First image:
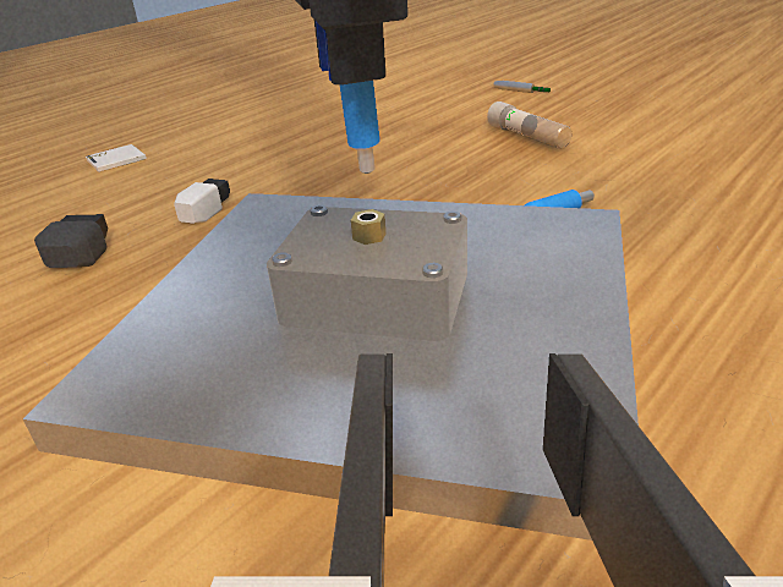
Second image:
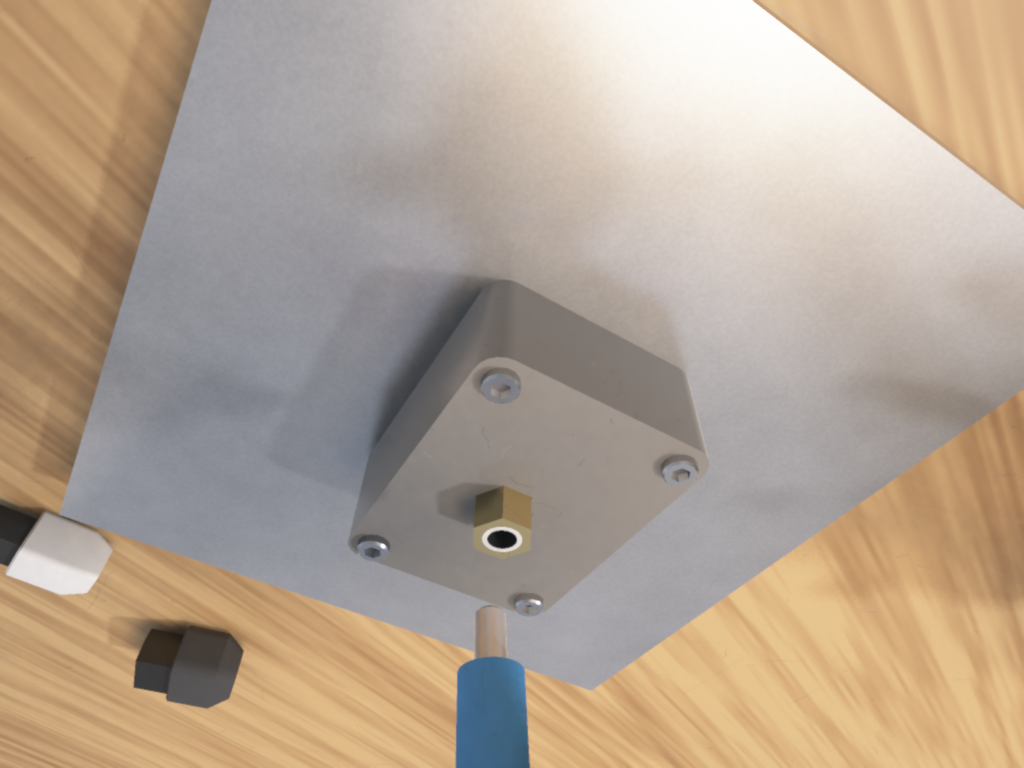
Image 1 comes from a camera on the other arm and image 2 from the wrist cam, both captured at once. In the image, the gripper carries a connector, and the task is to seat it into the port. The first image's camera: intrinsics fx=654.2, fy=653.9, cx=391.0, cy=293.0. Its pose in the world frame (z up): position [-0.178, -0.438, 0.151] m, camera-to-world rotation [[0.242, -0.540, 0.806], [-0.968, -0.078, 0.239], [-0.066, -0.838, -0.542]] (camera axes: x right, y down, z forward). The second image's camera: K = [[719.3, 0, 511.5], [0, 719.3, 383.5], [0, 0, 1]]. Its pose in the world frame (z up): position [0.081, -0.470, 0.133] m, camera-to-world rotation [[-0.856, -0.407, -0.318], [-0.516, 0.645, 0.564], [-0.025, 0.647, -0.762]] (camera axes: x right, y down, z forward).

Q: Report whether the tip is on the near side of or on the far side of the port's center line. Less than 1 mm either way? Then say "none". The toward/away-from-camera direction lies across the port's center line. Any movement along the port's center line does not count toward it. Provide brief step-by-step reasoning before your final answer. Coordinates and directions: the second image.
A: The second image: tip at (489, 610), port at (502, 539)
The first image: tip at (367, 171), port at (367, 216)
Let g be the gap along the axis, d the offset away from the second image's camera, and s the offset to the right in the second image
s ≈ -1.6 mm
In the second image it looks 12.2 mm out along the axis: 0.79 g + 0.61 d = 12.2
In the first image it looks 1.5 mm across the axis (right is positive): -0.98 d + 0.18 s = 1.5
Solving: g = 16.9 mm, d = -1.8 mm
So: Near side
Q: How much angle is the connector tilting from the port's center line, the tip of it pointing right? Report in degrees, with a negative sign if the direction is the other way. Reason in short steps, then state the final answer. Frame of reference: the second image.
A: Tip at (489, 610)
20 mm back along its center line: (492, 729)
If it were straight, that would be at (483, 727)
The difference has a component of 8.6 px right
At about 6.54 px/mm, that's 8.6 / 6.54 = 1.3 mm
Its rear end leans asin(1.3 / 20) = 4° that way, so its tip points left
So: -4
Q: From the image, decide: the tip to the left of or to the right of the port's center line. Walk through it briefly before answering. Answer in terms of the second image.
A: Tip at (489, 610), port at (502, 539)
Gap along the axis ≈ 16.8 mm
Pushed straight in, it lands at (494, 533)
Its miss has a component of 8.3 px left
Scale that way ≈ 5.2 px/mm
Offset = 8.3 / 5.2 = 1.6 mm
So: Left
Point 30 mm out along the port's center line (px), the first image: (360, 136)
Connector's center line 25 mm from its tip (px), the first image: (358, 101)
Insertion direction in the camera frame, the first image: [0.07, 0.84, 0.54]
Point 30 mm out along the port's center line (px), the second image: (495, 690)
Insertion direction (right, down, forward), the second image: [0.03, -0.65, 0.76]
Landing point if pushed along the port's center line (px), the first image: (371, 214)
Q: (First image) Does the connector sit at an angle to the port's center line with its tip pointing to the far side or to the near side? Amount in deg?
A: Far side, 4°
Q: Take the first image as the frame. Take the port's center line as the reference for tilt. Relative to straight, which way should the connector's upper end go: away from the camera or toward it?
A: Its upper end should go away from the camera.
